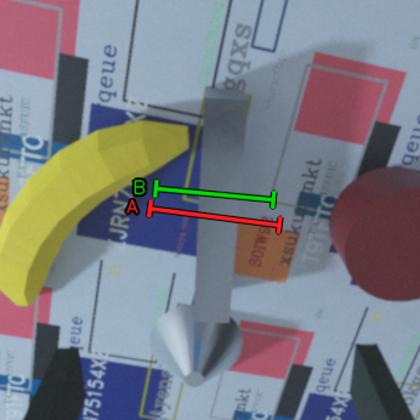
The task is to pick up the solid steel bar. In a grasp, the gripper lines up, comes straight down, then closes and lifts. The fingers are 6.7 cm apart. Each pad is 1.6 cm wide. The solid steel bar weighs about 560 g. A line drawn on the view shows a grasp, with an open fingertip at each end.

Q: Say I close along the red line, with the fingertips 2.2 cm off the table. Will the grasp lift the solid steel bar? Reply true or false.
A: true
